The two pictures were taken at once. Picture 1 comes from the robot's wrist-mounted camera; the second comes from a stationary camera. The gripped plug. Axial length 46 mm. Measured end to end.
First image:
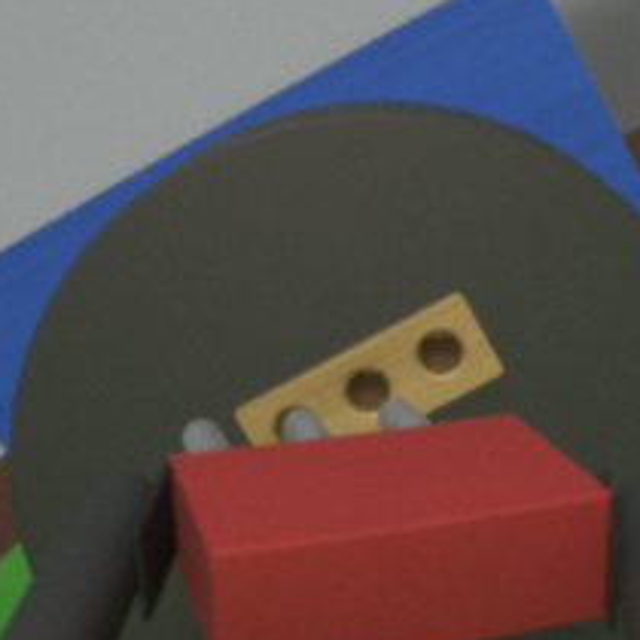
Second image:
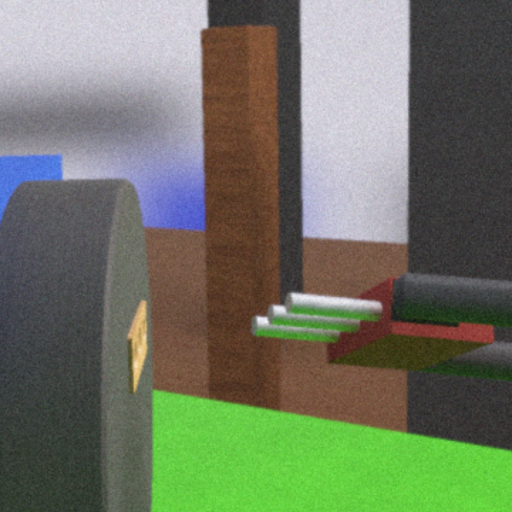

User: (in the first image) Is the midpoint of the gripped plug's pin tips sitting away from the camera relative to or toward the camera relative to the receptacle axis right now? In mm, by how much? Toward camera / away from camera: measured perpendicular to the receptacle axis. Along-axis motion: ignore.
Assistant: toward, 4.1 mm
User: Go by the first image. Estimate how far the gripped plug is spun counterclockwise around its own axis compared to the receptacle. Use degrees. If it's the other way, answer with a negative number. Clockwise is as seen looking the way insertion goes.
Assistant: -27.5
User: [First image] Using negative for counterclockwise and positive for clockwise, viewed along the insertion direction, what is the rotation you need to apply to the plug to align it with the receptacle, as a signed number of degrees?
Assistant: -27.5°
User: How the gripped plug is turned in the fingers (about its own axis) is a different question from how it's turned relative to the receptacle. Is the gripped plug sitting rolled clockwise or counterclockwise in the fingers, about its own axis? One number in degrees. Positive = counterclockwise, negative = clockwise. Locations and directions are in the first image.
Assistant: 1.0
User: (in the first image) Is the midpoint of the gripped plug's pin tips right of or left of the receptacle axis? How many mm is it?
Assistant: left, 8.1 mm
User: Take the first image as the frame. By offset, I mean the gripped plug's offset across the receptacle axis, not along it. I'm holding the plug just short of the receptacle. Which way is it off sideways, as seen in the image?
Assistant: Left.
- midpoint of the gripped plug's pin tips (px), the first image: [300, 427]
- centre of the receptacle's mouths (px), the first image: [368, 393]
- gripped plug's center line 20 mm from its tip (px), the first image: [344, 486]
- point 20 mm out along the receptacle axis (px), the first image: [364, 437]
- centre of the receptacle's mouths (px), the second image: [140, 344]
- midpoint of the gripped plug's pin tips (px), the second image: [270, 314]
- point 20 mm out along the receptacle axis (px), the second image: [221, 344]
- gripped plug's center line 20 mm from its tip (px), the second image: [350, 322]
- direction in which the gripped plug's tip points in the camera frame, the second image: [-0.99, -0.10, -0.14]
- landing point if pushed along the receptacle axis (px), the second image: [137, 315]
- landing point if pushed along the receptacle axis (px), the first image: [316, 357]
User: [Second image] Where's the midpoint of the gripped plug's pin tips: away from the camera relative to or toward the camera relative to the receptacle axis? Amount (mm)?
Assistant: toward, 5.8 mm
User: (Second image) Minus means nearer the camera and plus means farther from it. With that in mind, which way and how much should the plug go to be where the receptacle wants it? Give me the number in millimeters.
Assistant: +5.8 mm
